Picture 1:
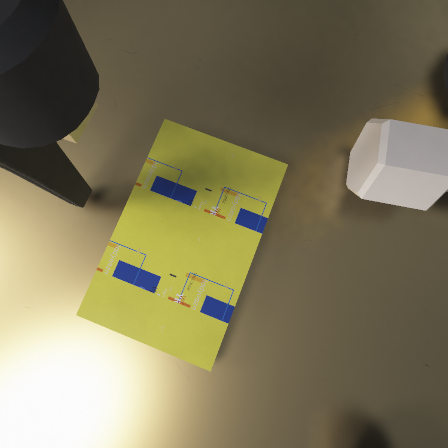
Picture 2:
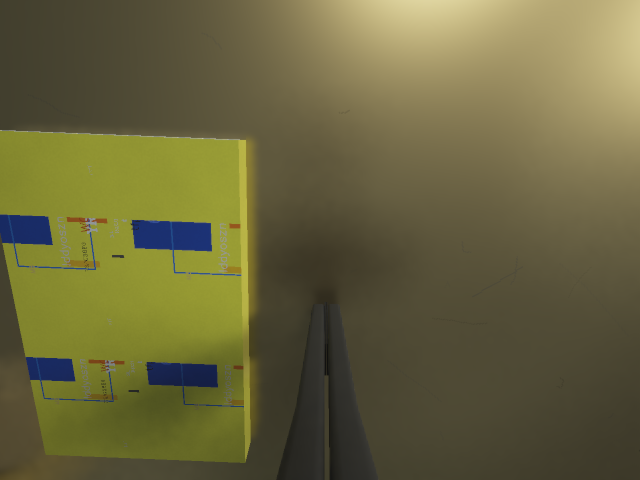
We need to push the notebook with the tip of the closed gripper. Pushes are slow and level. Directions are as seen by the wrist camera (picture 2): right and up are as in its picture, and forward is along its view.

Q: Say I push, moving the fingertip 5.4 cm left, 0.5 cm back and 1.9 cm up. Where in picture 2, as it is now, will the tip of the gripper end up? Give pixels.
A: (198, 273)

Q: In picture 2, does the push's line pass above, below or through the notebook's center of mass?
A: Above it

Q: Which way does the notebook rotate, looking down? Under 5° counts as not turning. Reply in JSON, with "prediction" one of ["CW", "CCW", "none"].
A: {"prediction": "CCW"}
